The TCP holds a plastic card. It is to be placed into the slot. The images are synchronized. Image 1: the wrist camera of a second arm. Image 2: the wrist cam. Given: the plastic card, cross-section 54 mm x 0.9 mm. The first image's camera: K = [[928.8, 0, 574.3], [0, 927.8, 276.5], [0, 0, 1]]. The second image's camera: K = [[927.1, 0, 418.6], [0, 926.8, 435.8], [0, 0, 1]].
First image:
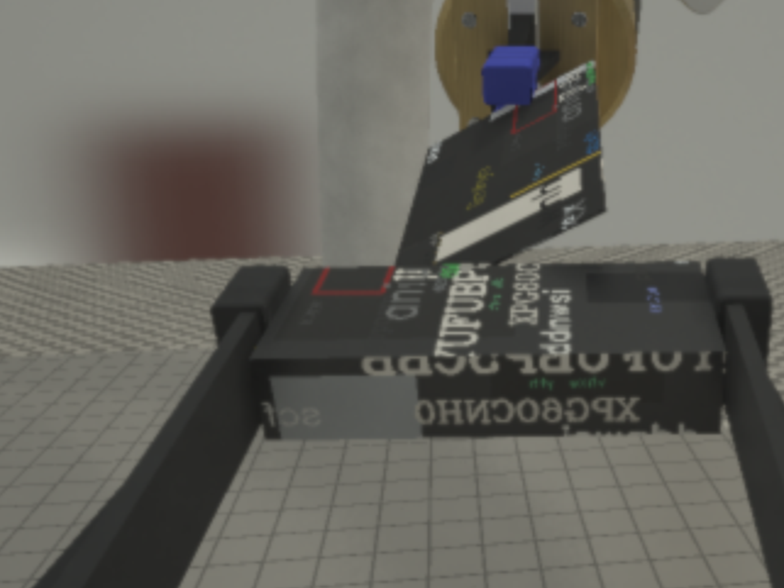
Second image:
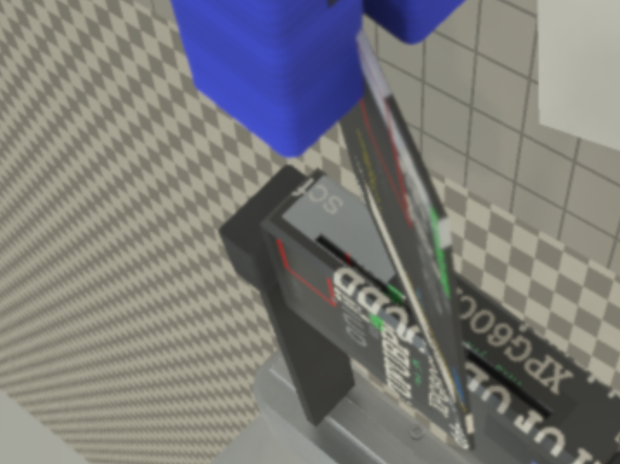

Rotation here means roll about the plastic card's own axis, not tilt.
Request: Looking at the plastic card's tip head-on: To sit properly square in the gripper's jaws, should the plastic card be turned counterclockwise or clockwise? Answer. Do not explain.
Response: clockwise
